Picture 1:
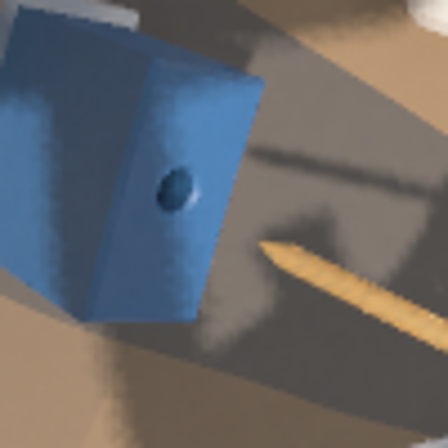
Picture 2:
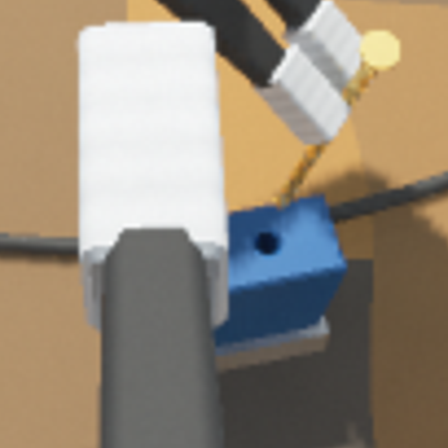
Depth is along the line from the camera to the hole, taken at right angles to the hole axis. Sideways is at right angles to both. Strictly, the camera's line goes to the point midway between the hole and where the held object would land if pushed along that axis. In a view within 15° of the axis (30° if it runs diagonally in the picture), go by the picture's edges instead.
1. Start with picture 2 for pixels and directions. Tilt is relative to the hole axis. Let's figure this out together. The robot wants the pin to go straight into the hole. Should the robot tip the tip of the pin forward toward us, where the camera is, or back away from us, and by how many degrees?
Forward toward us, 8 degrees.

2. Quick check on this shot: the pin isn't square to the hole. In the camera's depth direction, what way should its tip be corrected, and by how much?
Toward the camera, 8°

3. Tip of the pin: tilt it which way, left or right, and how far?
4° to the right

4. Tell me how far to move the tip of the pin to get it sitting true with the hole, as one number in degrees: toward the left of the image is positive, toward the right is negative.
-4°

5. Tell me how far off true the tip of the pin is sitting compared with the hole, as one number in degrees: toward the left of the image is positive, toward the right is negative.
4°
